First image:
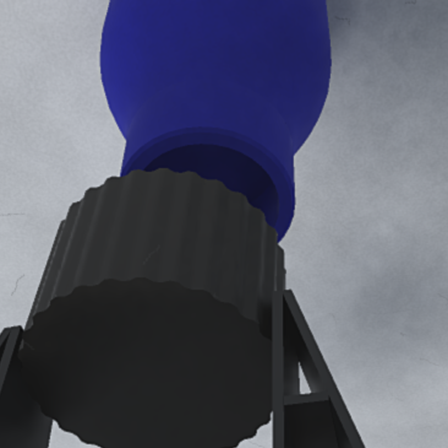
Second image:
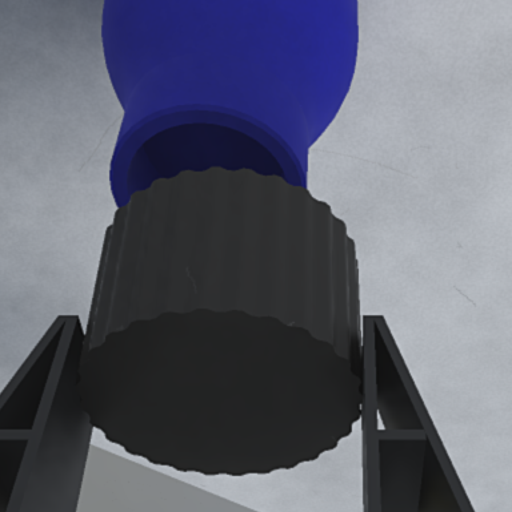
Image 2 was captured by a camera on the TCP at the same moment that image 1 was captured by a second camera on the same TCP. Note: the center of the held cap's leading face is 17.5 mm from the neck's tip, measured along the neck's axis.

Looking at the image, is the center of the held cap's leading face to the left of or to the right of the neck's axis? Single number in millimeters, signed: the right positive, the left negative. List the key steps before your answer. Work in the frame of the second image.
Leading end at [231, 266], neck at [208, 192]
Gap along the axis ≈ 17.5 mm
Pushed straight on, it lands at [239, 198]
Its miss has a component of 31.8 px to the right
Scale that way ≈ 5.86 px/mm
Offset = 31.8 / 5.86 = 5.4 mm
So: 5.4
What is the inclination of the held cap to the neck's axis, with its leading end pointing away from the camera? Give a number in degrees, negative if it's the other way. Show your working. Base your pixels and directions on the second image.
Leading end at [231, 266]
20 mm back along its center line: [224, 364]
If it were straight, that would be at [221, 358]
The difference has a component of 5.5 px further from the camera
At about 4.52 px/mm, that's 5.5 / 4.52 = 1.2 mm
Its tail end leans asin(1.2 / 20) = 3° that way, so its leading end points nearer to the camera
So: -3
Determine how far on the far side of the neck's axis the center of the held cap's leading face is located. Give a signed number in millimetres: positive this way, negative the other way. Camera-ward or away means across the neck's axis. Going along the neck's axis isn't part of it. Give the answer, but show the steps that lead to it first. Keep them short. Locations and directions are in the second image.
The second image: leading end at [231, 266], neck at [208, 192]
The first image: leading end at [171, 268], neck at [206, 206]
Let g be the gap along the axis, d the offset away from the second image's camera, and s the offset to the right in the second image
s ≈ 5.4 mm
In the second image it looks 10.8 mm out along the axis: 0.62 g + 0.79 d - 0.02 s = 10.8
In the first image it looks 11.1 mm out along the axis: 0.62 g - 0.78 d + 0.07 s = 11.1
Solving: g = 17.4 mm, d = 0.1 mm
So: 0.1
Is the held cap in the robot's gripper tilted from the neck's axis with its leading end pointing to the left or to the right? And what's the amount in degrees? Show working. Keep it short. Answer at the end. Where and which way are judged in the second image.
Leading end at [231, 266]
20 mm back along its center line: [224, 364]
If it were straight, that would be at [221, 358]
The difference has a component of 4.4 px to the right
At about 6.88 px/mm, that's 4.4 / 6.88 = 0.6 mm
Its tail end leans asin(0.6 / 20) = 2° that way, so its leading end points to the left
So: 2° left
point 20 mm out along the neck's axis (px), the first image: [201, 279]
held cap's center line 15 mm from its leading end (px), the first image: [161, 326]
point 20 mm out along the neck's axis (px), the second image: [196, 271]
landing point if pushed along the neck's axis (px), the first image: [177, 205]
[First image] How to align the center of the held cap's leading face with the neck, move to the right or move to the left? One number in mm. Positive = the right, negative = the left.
5.4
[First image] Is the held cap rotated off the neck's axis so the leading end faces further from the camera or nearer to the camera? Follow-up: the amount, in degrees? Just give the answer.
3° further
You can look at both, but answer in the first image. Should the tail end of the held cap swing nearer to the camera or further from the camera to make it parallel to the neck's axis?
further
